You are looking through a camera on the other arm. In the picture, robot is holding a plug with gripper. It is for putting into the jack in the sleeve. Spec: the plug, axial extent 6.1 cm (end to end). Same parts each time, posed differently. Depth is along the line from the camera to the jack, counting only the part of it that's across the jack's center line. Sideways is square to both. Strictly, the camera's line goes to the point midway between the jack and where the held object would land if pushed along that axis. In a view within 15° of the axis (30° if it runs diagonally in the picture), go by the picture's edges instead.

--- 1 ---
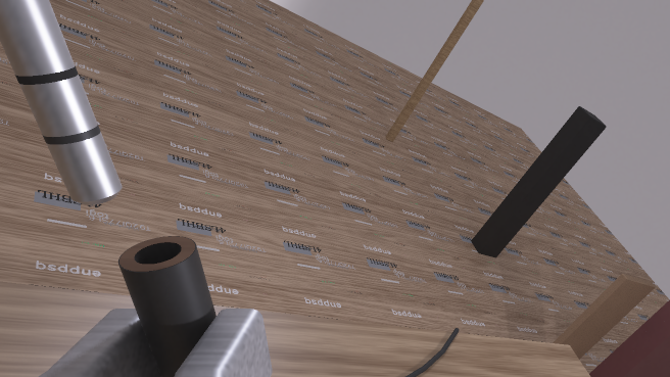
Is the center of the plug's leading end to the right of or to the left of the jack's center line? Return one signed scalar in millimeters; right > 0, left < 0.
-5

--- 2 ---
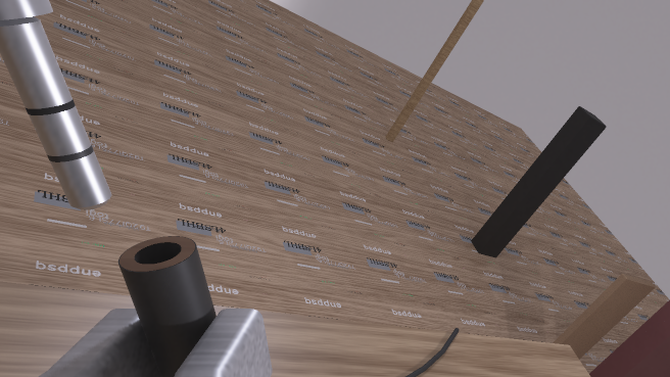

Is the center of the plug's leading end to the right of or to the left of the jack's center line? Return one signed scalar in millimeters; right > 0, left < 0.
-6

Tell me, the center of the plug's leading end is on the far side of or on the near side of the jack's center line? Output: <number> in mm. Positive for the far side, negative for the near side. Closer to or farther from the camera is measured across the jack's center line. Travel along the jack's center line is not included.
21

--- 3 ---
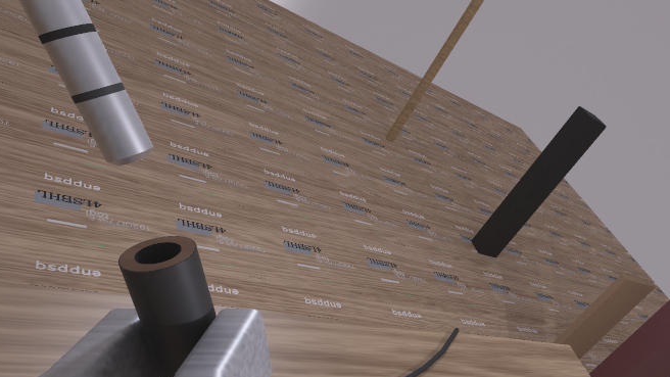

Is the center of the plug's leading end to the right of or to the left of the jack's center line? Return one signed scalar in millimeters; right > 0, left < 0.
1

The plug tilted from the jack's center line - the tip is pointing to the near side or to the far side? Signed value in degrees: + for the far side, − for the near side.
-12

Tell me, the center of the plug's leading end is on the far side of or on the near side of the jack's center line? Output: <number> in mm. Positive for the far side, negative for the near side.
2

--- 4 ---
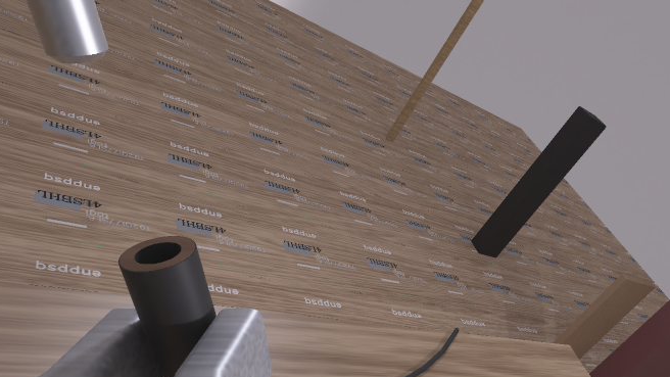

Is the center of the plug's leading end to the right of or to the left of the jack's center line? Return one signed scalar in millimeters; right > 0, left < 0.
-1

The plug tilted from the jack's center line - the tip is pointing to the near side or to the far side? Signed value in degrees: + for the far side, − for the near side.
2

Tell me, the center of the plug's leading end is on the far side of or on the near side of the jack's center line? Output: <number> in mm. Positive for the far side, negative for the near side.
-4

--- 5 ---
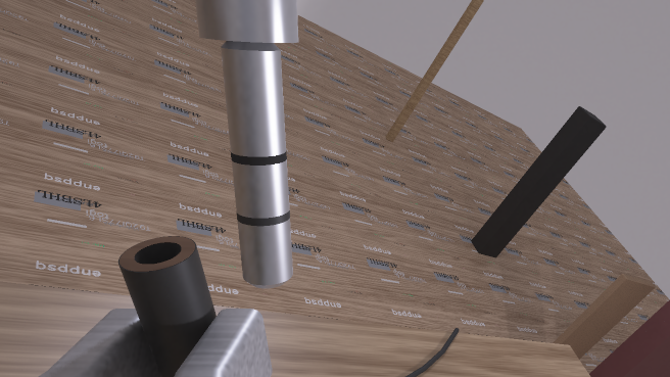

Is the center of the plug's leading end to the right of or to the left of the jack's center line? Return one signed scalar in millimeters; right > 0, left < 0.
13

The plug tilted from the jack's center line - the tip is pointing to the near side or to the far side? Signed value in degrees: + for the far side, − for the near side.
-5

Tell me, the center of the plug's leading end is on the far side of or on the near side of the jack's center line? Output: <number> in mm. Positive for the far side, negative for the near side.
-19

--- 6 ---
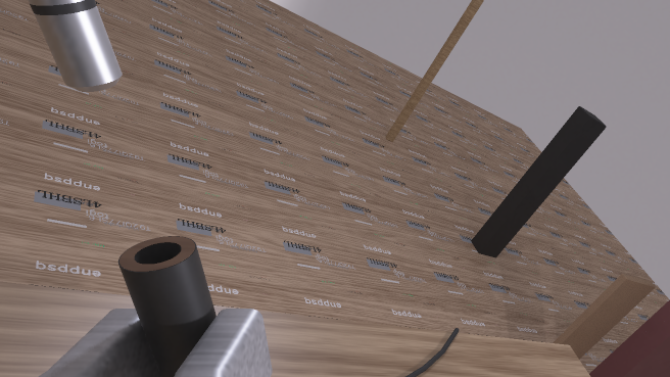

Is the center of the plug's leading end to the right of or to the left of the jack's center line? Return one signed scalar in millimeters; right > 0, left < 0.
-1

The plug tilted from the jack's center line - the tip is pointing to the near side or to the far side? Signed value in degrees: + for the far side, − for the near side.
5

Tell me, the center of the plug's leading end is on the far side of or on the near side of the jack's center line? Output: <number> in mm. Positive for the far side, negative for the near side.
-2

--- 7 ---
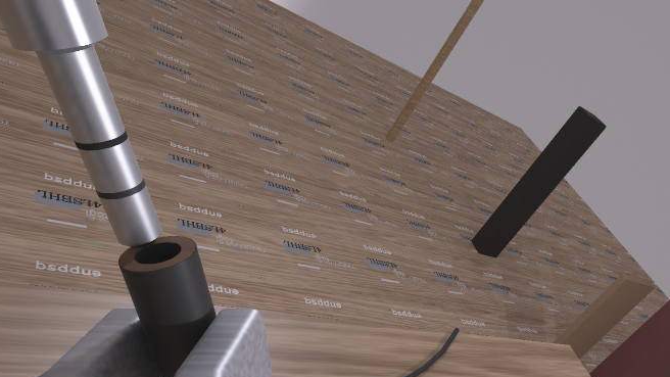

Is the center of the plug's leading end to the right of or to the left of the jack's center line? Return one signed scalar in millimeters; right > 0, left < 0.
-1

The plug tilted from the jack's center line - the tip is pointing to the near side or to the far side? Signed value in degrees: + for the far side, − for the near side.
3

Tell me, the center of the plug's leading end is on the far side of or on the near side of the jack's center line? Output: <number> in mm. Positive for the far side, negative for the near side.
5

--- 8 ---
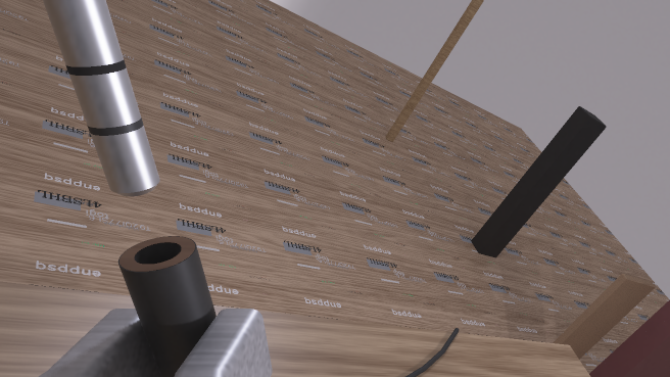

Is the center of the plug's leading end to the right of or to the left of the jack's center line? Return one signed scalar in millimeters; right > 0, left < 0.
0

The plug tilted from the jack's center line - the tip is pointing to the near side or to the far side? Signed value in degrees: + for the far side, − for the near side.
0

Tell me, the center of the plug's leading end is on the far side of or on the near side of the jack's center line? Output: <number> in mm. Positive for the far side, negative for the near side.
0
